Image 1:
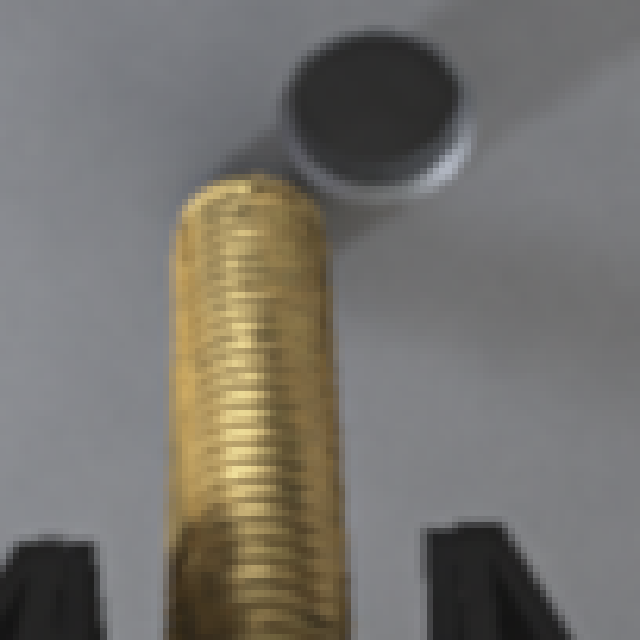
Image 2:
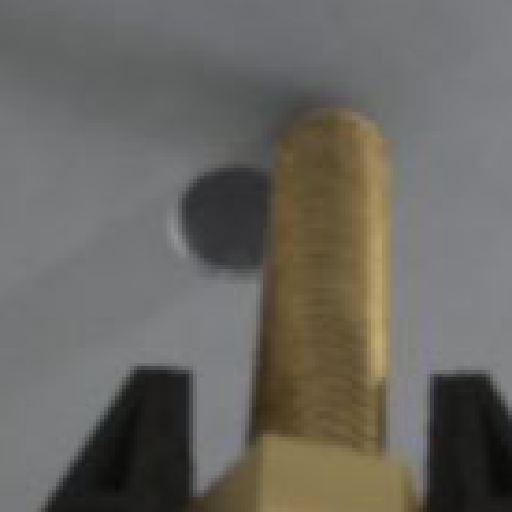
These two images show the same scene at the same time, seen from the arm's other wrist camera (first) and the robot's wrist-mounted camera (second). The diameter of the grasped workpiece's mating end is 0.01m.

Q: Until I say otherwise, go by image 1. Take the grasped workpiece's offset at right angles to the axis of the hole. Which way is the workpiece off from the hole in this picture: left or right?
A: left

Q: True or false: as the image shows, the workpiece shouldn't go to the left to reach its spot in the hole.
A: True

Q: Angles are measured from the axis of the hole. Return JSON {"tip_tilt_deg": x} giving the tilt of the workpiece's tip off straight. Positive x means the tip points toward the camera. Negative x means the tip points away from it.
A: {"tip_tilt_deg": 2}

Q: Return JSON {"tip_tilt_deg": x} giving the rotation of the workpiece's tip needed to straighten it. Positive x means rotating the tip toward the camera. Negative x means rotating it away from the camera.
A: {"tip_tilt_deg": -2}

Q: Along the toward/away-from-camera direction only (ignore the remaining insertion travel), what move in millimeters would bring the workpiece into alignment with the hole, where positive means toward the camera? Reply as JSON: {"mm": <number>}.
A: {"mm": 8}

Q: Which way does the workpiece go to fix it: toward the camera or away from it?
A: Toward the camera, 8 mm.

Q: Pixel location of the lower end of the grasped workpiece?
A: (250, 238)

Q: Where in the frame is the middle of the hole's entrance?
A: (378, 117)

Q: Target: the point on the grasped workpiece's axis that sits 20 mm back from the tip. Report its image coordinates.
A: (254, 414)

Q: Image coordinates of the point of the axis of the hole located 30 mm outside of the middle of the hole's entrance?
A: (391, 368)

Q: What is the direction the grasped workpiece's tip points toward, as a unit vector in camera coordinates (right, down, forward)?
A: [-0.03, -0.53, 0.85]

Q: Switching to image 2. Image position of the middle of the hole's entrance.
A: (236, 224)

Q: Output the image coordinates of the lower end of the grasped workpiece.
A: (331, 157)

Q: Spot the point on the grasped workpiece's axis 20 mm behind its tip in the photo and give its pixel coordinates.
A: (325, 273)

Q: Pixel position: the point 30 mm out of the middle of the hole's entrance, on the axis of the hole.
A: (220, 424)

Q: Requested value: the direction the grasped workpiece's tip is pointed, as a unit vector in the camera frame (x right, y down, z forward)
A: [0.02, -0.47, 0.88]

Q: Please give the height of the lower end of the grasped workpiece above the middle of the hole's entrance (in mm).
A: 1

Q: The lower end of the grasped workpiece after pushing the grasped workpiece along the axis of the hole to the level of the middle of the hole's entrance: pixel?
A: (331, 150)

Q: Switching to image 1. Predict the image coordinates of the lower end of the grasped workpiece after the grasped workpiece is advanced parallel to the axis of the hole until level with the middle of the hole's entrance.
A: (251, 229)
